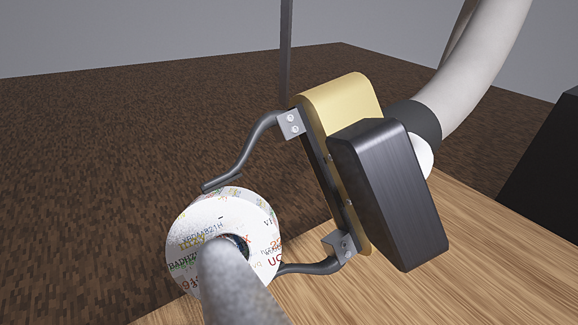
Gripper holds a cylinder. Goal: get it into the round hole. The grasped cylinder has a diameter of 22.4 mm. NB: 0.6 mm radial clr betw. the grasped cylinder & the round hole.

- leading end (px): [217, 258]
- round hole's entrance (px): [227, 254]
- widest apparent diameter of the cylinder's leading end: 46 px
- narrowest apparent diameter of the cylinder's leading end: 40 px
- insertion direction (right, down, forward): [-0.09, -0.13, 0.99]
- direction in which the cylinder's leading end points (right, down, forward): [-0.36, 0.03, 0.93]
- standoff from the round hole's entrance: 3.8 mm
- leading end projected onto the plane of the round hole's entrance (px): [219, 255]
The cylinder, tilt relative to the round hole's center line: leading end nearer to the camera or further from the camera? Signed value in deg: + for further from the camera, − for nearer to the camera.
+14.1
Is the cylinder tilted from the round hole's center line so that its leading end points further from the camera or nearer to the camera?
further
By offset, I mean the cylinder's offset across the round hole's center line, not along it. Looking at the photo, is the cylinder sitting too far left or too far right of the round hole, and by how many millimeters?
Too far left, 4.3 mm
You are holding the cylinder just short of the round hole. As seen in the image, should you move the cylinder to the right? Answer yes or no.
Yes
